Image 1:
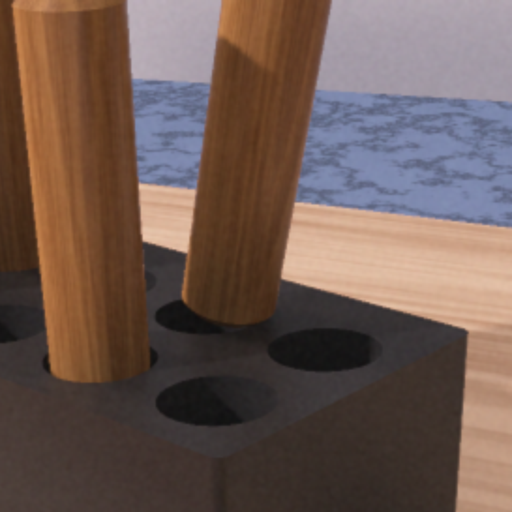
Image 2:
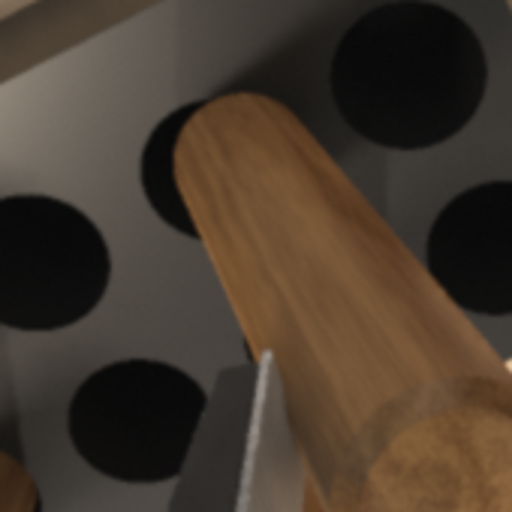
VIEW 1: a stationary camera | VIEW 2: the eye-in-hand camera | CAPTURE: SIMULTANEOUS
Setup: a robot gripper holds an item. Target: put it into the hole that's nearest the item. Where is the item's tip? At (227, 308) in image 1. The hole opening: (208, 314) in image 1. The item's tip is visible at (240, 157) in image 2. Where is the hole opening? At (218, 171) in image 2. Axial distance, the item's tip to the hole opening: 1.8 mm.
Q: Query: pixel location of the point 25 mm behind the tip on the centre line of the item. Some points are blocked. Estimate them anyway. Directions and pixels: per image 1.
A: (247, 186)
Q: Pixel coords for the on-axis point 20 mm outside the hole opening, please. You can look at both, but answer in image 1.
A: (205, 213)
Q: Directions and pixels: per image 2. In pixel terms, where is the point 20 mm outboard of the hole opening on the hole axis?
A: (212, 230)
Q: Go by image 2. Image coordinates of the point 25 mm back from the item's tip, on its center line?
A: (272, 207)
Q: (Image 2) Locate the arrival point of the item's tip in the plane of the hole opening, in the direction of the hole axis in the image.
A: (241, 152)
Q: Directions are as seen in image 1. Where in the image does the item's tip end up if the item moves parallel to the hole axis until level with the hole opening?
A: (227, 317)
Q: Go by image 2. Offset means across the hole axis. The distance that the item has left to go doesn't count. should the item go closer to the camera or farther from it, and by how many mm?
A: farther from the camera, 3.2 mm
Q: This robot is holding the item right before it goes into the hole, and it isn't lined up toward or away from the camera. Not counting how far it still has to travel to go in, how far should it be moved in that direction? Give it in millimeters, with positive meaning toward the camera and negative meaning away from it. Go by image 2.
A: -3.2 mm
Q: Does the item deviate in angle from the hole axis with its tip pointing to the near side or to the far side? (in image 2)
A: far side
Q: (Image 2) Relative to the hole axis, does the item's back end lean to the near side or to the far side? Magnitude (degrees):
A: near side, 8°
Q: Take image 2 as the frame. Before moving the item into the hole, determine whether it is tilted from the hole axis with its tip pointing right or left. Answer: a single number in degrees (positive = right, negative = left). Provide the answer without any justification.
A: -10
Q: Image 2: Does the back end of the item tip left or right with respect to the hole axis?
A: right
